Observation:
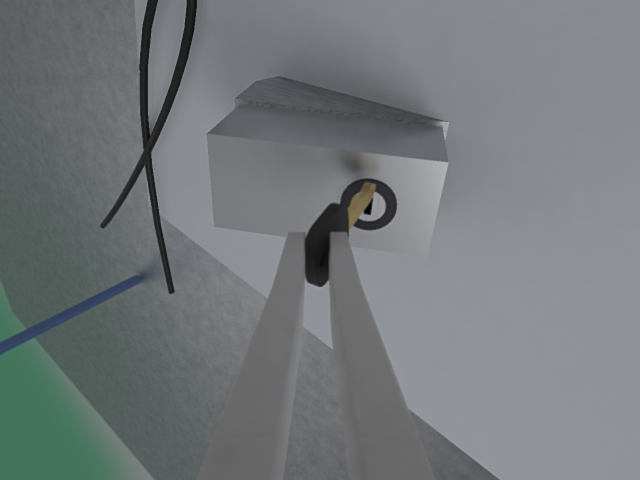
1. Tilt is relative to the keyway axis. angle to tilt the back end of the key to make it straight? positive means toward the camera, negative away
+12.8°
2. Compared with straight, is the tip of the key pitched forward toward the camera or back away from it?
The tip is pitched forward toward the camera.
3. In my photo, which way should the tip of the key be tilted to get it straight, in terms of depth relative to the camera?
Away from the camera
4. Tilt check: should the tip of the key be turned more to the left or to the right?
left
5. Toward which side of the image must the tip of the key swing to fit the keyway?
Left
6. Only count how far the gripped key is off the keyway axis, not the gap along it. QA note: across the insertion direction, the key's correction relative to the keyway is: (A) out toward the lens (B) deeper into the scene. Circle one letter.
B
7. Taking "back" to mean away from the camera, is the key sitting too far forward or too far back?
too far forward
